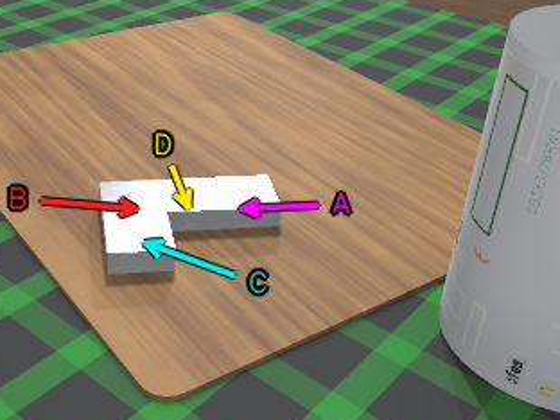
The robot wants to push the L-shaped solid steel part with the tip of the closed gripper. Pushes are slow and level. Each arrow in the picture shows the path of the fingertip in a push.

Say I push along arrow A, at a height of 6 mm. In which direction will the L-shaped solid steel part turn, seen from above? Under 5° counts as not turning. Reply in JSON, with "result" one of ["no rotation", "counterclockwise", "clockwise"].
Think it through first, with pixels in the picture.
The push goes from (316, 205) to (242, 208).
In the picture, it goes mostly left.
The center of mass is at (176, 213).
The push's line passes through the center of mass.
Pushing left, through the center of mass, slides it with almost no turn.
Answer: {"result": "no rotation"}
